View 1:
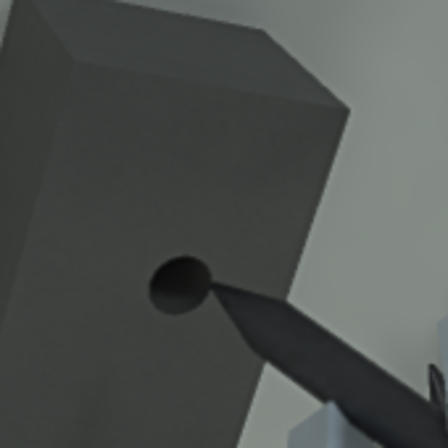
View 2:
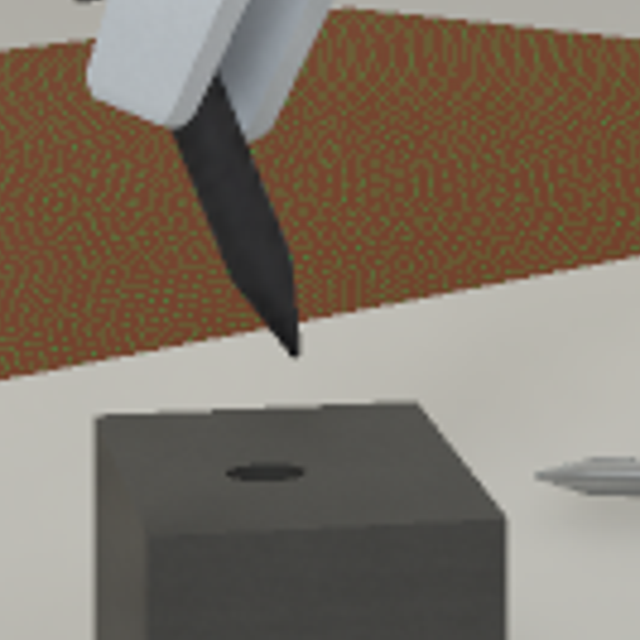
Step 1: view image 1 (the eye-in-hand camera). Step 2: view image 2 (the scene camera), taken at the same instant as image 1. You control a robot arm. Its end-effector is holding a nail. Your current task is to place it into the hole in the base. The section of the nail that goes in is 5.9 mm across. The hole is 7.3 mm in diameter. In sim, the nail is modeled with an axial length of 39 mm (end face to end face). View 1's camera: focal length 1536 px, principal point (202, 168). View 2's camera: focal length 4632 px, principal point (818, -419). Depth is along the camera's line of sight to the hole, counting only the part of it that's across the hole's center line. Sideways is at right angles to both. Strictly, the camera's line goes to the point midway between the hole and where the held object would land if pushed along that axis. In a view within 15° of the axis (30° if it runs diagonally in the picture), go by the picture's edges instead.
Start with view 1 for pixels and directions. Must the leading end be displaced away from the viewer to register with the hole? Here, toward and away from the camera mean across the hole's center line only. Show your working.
View 1: leading end at (213, 285), hole at (180, 285)
View 2: leading end at (297, 356), hole at (266, 472)
Let g be the gap along the axis, d the offset away from view 1's camera, and s the offset to the right in view 1
s ≈ 2.9 mm
In view 1 it looks 1.8 mm out along the axis: 0.55 g + 0.83 d - 0.01 s = 1.8
In view 2 it looks 10.3 mm out along the axis: 0.98 g + 0.13 d - 0.17 s = 10.3
Solving: g = 11.8 mm, d = -5.6 mm
Final answer: yes
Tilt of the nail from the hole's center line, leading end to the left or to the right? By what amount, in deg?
left, 15 degrees
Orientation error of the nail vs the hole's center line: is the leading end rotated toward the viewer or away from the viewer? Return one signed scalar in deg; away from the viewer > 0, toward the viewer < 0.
-15
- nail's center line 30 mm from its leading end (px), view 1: (430, 442)
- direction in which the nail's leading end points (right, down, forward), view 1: [-0.63, -0.41, 0.66]
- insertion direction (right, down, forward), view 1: [-0.31, -0.40, 0.86]
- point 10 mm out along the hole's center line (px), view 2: (266, 364)
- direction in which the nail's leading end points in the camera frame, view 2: [0.35, 0.93, 0.12]
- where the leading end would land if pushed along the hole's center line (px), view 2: (296, 485)
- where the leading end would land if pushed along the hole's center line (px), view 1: (178, 234)
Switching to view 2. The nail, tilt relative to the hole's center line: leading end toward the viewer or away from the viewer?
away
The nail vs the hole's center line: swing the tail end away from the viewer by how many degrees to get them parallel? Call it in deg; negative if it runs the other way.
4
